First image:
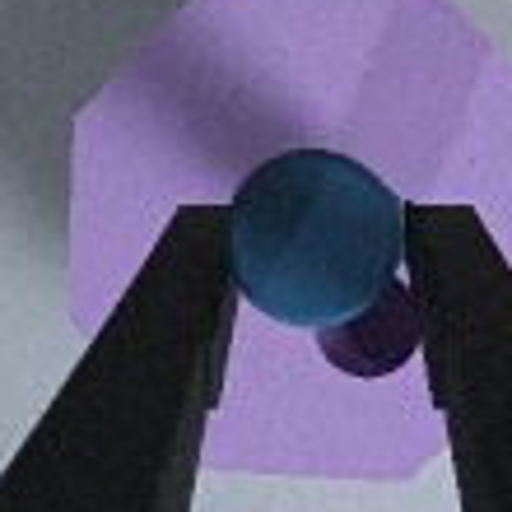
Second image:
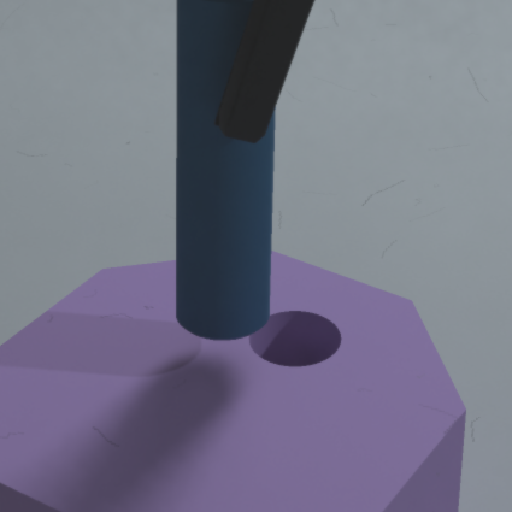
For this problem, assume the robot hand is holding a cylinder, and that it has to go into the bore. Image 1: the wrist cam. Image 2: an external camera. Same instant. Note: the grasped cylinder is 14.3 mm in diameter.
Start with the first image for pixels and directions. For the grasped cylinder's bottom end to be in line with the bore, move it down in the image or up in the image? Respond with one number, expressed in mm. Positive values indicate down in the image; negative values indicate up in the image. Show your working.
Tip at (354, 232), bore at (367, 323)
Gap along the axis ≈ 6.2 mm
Pushed straight in, it lands at (362, 234)
Its miss has a component of 89.0 px up in the image
Scale that way ≈ 7.61 px/mm
Offset = 89.0 / 7.61 = 11.7 mm
Answer: 11.7

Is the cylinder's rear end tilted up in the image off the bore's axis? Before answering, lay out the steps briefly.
Tip at (354, 232)
50 mm back along its center line: (315, 237)
If it were straight, that would be at (259, 209)
The difference has a component of 28.5 px down in the image
At about 12.1 px/mm, that's 28.5 / 12.1 = 2.4 mm
Its rear end leans asin(2.4 / 50) = 3° that way, so its tip points up in the image
Answer: No

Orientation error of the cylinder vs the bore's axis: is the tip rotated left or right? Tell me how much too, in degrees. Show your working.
Tip at (354, 232)
50 mm back along its center line: (315, 237)
If it were straight, that would be at (259, 209)
The difference has a component of 56.2 px right
At about 11.82 px/mm, that's 56.2 / 11.82 = 4.8 mm
Its rear end leans asin(4.8 / 50) = 6° that way, so its tip points left
Answer: Left, 6 degrees
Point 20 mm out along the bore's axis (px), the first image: (341, 330)
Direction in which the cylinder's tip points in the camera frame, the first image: [0.09, -0.01, 1.00]
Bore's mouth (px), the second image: (295, 338)
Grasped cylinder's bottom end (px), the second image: (222, 319)
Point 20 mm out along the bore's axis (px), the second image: (296, 231)
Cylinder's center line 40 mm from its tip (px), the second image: (226, 75)
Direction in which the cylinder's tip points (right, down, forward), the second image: [-0.05, 0.93, 0.38]
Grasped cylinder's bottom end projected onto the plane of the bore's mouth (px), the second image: (223, 351)
